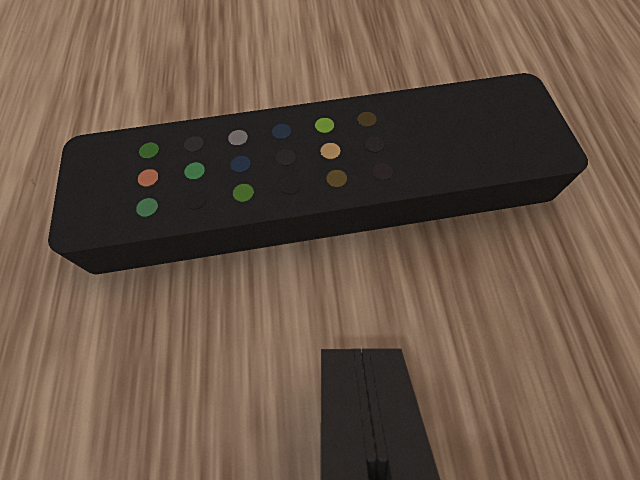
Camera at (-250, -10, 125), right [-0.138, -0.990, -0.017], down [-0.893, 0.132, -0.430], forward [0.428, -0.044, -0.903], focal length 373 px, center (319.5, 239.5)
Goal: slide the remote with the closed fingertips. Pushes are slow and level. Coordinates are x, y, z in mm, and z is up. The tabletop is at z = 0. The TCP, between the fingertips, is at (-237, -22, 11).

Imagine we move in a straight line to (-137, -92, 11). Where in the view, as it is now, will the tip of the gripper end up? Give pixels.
(482, 88)

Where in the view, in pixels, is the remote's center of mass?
(319, 169)

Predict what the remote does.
It slides, and turns counterclockwise by about 25° (seen from above).

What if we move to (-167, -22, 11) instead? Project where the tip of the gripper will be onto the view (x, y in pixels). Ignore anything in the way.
(326, 168)

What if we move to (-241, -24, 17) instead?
(372, 372)

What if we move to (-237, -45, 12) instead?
(440, 349)
